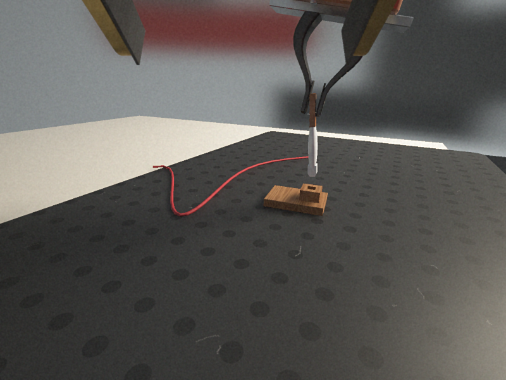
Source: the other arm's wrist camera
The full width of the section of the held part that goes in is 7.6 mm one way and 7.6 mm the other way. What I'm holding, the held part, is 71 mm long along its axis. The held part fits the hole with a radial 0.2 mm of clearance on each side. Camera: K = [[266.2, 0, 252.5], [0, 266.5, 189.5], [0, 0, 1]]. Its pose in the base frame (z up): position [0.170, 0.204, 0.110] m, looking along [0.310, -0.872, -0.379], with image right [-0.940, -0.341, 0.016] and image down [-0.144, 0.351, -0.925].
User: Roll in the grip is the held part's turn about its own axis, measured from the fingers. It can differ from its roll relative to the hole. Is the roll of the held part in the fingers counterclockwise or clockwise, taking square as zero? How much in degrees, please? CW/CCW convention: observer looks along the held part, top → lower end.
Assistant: Can't tell exactly from this view: somewhere between 35 degrees clockwise and 20 degrees counterclockwise. I'd look again from closer, or from another side.
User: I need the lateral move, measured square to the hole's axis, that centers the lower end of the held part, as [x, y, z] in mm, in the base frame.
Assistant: [-0.2, 0.0, 0.0]
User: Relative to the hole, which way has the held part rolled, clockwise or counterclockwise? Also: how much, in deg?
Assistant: Unclear from this view: somewhere between 20 degrees clockwise and 35 degrees counterclockwise. A closer look or another angle would help.
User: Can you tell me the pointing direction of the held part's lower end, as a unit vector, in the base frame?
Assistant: [-0.09, 0.00, -1.00]
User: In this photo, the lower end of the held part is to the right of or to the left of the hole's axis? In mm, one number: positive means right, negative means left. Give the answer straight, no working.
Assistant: 0
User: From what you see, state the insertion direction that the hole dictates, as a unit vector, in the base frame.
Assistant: [0.00, 0.00, -1.00]
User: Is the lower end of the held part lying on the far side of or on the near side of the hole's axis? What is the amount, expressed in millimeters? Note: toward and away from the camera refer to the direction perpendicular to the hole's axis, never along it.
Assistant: Unclear from this view: probably between 8 mm to the near side and 4 mm to the far side. A closer look or another angle would help.
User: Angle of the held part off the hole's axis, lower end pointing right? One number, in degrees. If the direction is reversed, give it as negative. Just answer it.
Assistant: 5
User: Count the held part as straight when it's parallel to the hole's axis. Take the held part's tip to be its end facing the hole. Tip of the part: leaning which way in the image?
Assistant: Right
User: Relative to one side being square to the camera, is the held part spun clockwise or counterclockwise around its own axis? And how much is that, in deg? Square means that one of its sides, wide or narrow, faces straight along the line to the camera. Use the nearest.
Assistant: Can't tell exactly from this view: probably between 27 degrees clockwise and 28 degrees counterclockwise. I'd look again from closer, or from another side.
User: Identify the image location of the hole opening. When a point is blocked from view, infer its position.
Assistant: (311, 188)
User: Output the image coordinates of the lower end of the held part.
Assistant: (312, 175)
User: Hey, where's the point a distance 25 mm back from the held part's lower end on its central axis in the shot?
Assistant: (312, 149)
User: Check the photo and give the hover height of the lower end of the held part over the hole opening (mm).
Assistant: 12
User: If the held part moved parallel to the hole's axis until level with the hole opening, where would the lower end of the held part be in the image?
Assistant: (311, 187)
